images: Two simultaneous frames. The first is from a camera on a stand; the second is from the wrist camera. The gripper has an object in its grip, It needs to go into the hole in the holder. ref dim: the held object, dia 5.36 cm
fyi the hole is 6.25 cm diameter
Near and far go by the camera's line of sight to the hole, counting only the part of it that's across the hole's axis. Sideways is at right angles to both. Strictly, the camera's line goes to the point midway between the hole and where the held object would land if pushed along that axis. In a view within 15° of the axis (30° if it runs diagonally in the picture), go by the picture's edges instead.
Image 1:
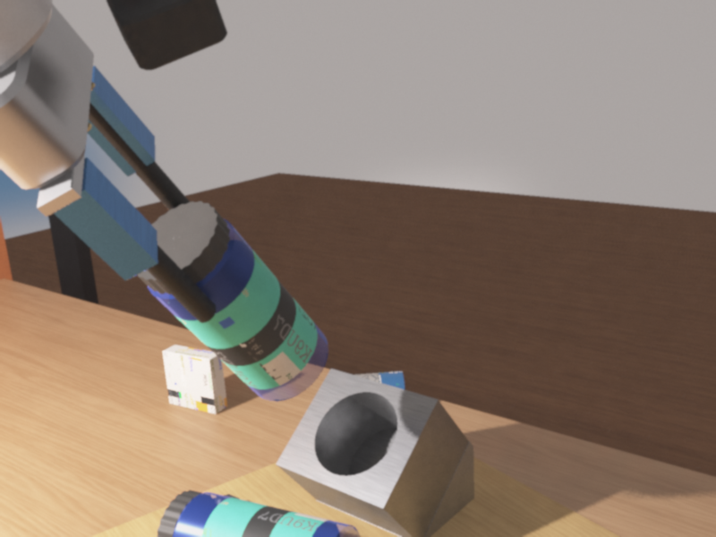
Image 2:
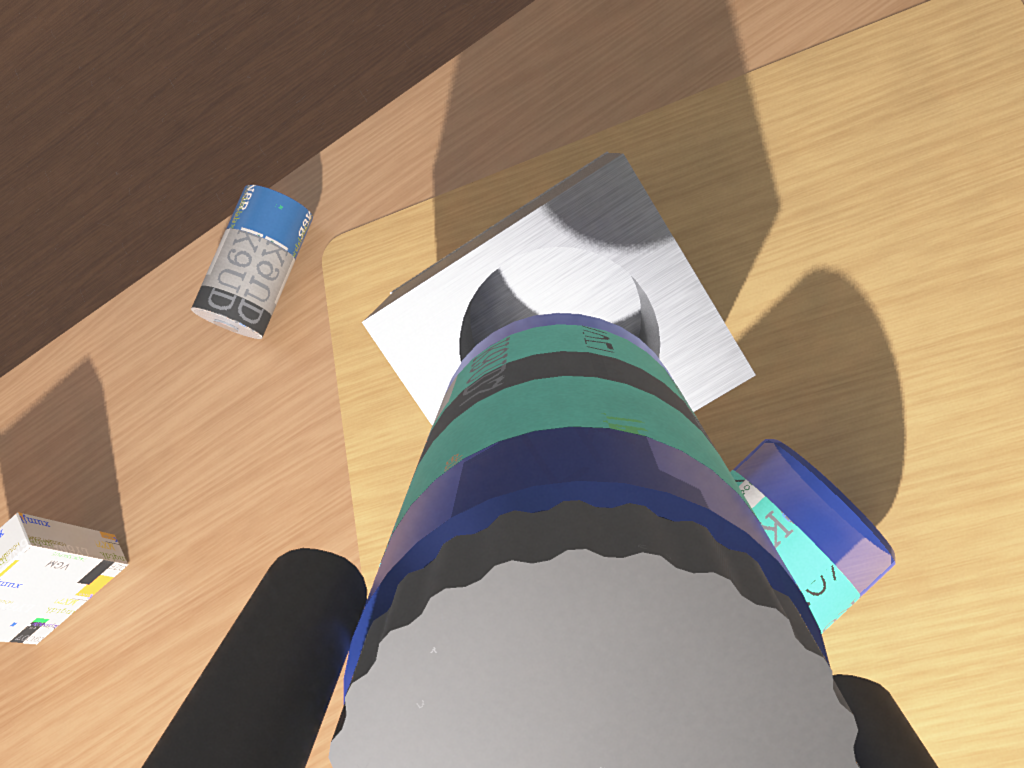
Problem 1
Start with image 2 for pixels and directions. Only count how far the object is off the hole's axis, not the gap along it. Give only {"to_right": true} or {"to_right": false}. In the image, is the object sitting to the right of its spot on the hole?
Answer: {"to_right": false}

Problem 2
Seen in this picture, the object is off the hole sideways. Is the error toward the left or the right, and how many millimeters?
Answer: Toward the left, 2 mm

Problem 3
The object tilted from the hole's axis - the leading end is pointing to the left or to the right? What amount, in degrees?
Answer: 0 degrees

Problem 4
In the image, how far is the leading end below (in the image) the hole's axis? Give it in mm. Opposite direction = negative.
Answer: 0
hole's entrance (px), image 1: [355, 432]
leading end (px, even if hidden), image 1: [290, 363]
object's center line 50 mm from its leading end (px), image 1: [246, 317]
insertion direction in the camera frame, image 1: [0.43, 0.60, 0.68]
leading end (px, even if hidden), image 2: [560, 431]
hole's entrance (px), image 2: [559, 348]
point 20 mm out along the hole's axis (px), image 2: [561, 362]
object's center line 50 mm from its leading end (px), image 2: [568, 518]
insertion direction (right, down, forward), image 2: [0.03, -0.24, 0.97]
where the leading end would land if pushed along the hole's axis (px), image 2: [553, 349]
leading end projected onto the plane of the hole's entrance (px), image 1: [353, 431]
